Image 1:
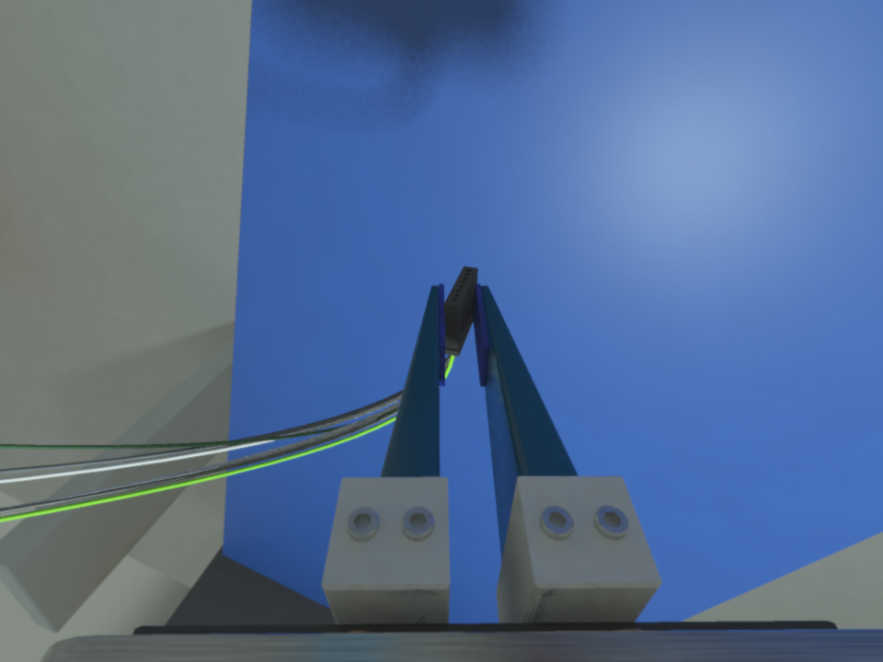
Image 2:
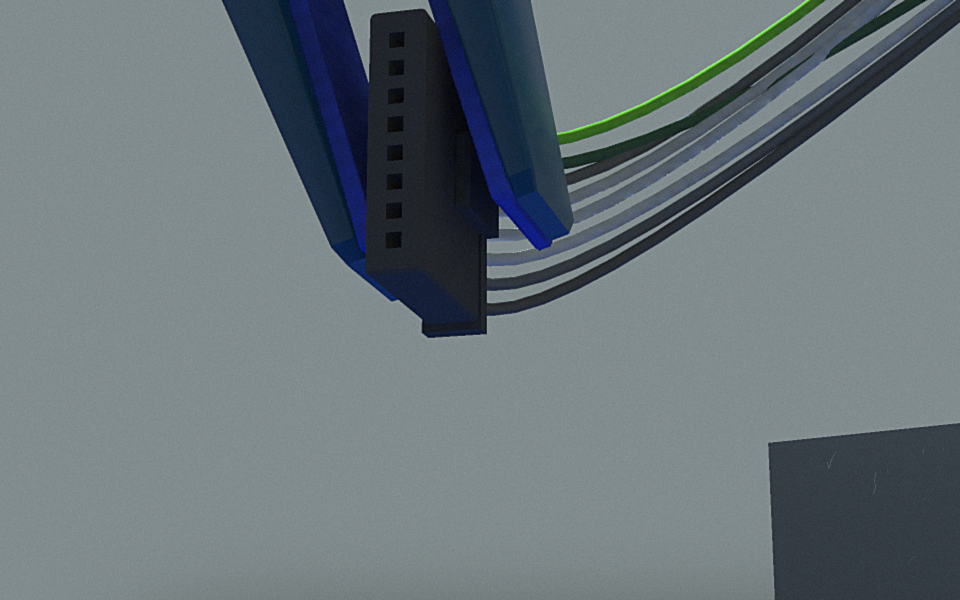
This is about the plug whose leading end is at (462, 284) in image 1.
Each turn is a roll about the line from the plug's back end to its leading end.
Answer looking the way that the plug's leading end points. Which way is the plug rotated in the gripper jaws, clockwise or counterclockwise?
Counterclockwise
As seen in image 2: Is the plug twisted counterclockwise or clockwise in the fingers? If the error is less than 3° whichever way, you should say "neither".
Clockwise
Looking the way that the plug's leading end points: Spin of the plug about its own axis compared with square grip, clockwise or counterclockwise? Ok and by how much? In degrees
17° counterclockwise
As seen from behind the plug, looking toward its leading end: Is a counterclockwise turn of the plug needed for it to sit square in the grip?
No
